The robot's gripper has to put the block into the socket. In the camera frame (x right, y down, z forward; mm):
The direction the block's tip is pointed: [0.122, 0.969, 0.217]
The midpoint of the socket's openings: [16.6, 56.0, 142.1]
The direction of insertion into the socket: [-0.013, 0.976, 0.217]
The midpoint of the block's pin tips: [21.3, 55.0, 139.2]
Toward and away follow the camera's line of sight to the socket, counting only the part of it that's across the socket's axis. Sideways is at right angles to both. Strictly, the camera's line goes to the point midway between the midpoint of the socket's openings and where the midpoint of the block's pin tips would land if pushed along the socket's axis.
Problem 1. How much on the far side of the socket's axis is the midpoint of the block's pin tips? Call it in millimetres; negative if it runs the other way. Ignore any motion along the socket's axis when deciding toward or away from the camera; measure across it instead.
-1.8

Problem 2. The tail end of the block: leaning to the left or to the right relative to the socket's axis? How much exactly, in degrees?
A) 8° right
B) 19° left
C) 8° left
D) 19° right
C

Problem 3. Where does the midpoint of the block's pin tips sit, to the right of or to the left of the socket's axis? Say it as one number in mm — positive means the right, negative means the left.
+5.1

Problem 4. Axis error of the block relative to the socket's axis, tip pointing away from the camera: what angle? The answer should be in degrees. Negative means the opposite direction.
+1
